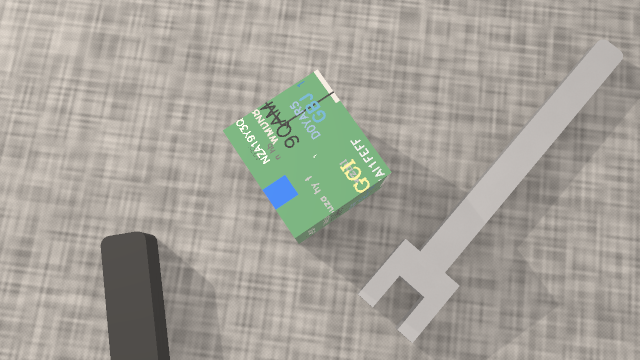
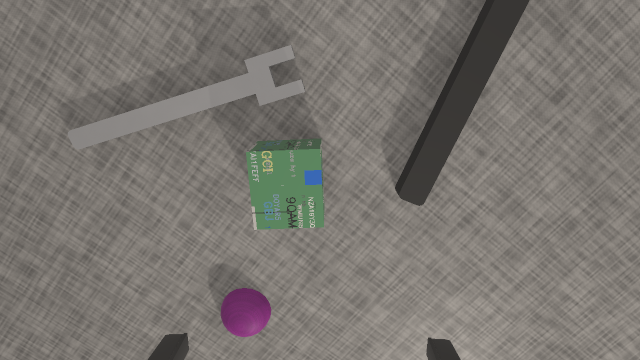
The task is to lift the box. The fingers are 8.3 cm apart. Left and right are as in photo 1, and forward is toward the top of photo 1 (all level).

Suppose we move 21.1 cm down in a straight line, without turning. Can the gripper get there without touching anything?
No.
